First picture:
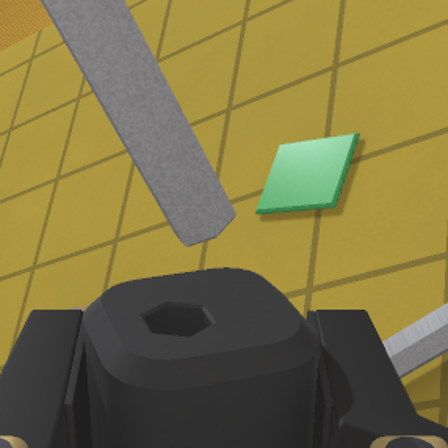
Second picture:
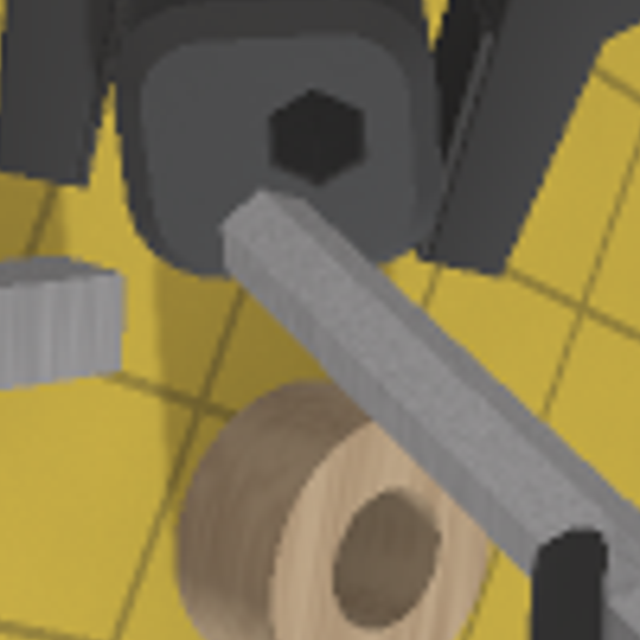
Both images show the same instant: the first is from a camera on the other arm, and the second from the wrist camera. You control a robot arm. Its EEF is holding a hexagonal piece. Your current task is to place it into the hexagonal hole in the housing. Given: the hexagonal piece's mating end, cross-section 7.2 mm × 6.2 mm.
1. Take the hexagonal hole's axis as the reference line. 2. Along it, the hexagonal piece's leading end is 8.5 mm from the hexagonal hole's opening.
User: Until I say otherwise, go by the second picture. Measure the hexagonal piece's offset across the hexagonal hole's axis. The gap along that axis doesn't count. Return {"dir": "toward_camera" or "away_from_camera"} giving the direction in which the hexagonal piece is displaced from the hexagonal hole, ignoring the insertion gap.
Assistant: {"dir": "away_from_camera"}
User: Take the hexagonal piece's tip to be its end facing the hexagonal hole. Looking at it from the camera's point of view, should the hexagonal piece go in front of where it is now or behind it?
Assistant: front
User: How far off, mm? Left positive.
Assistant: 4 mm
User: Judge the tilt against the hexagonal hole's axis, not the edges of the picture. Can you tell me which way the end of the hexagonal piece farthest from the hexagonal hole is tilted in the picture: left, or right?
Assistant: Right
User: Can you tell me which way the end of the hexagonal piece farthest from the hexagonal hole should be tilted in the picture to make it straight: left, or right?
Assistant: Left
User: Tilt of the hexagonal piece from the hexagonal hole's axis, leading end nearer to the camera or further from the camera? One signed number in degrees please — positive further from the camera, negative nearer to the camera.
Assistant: -1
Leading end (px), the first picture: (207,227)
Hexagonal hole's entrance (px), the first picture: (177,318)
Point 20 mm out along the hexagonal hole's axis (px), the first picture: (174,130)
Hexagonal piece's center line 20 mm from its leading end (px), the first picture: (112,54)
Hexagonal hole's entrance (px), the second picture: (316,137)
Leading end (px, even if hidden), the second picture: (261,231)
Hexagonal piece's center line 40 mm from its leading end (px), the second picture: (577,537)
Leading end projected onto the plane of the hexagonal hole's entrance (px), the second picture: (261,175)
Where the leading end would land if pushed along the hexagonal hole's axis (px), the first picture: (207,301)
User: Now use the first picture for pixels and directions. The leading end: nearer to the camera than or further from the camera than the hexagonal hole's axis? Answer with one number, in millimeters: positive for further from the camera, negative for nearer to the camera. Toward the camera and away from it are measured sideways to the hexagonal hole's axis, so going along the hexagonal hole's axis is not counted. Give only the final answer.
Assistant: 4
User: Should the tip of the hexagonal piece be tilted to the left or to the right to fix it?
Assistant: The tip should be tilted to the left.
